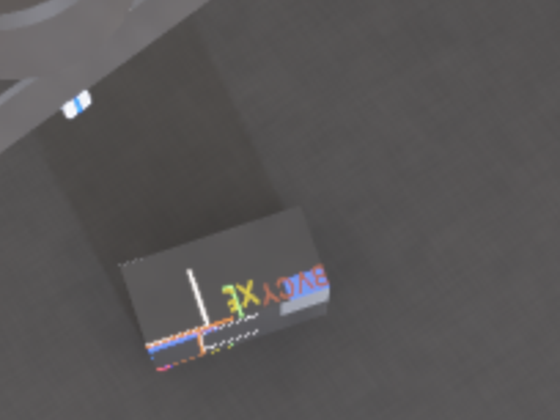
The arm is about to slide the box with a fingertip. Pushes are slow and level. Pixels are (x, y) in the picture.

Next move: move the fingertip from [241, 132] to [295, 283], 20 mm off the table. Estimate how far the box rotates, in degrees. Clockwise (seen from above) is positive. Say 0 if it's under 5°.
41
